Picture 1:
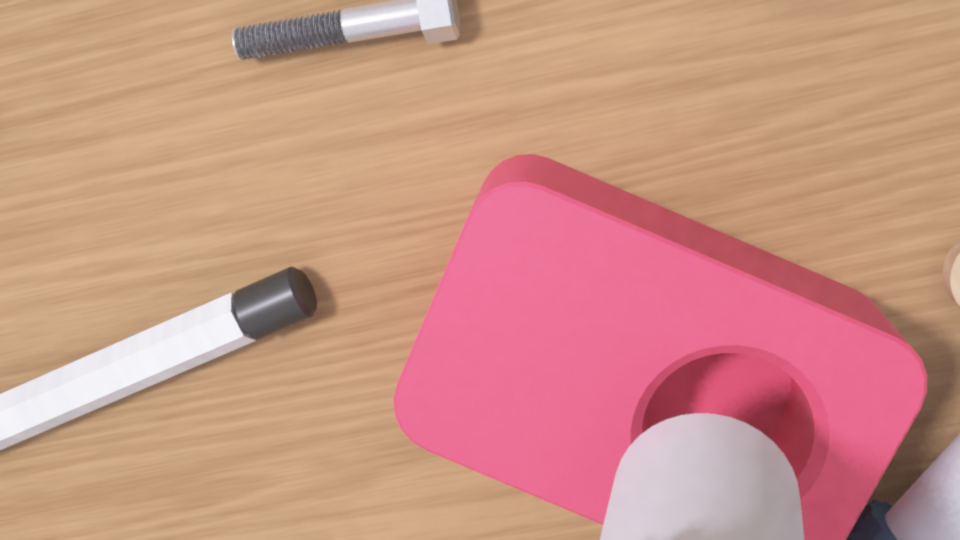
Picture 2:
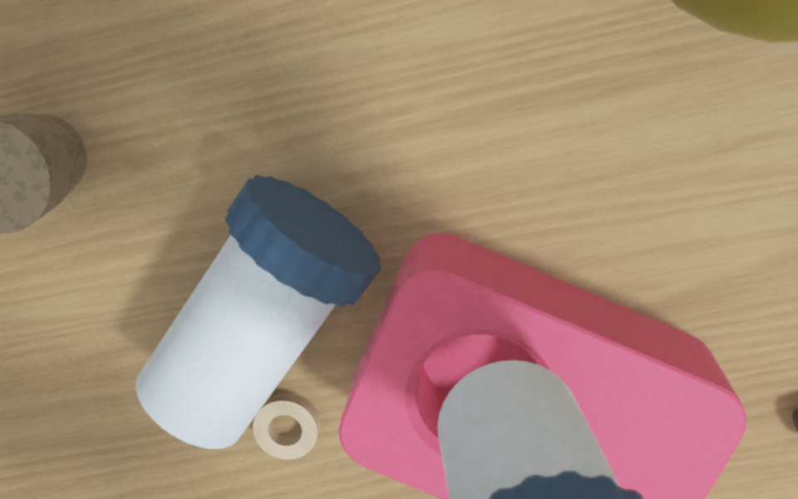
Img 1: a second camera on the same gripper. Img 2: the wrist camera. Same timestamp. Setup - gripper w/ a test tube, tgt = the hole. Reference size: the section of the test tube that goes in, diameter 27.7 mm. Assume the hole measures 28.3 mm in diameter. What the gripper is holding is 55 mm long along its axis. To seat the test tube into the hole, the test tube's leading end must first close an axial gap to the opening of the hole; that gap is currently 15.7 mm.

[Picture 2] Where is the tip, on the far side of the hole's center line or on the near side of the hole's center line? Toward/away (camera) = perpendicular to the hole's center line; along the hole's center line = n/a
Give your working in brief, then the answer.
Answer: Picture 2: tip at [507, 423], hole at [480, 399]
Picture 1: tip at [705, 495], hole at [729, 438]
Let g be the gap along the axis, d the offset away from picture 2's camera, and s the offset to the right in picture 2
s ≈ 5.4 mm
In picture 2 it looks 4.6 mm out along the axis: 0.45 g + 0.89 d - 0.03 s = 4.6
In picture 1 it looks 7.4 mm out along the axis: 0.41 g - 0.88 d - 0.25 s = 7.4
Solving: g = 15.7 mm, d = -2.6 mm
Answer: near side

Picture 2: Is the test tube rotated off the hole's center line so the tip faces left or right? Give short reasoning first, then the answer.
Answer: Tip at [507, 423]
20 mm back along its center line: [526, 478]
If it were straight, that would be at [511, 479]
The difference has a component of 15.1 px right
At about 5.78 px/mm, that's 15.1 / 5.78 = 2.6 mm
Its back end leans asin(2.6 / 20) = 7° that way, so its tip points left
Answer: left
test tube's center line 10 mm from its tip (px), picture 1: [703, 526]
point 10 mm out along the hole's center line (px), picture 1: [736, 463]
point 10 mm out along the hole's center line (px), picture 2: [480, 422]
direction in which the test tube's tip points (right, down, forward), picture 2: [-0.04, -0.29, 0.96]
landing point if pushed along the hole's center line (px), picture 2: [505, 388]
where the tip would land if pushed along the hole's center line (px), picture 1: [695, 453]
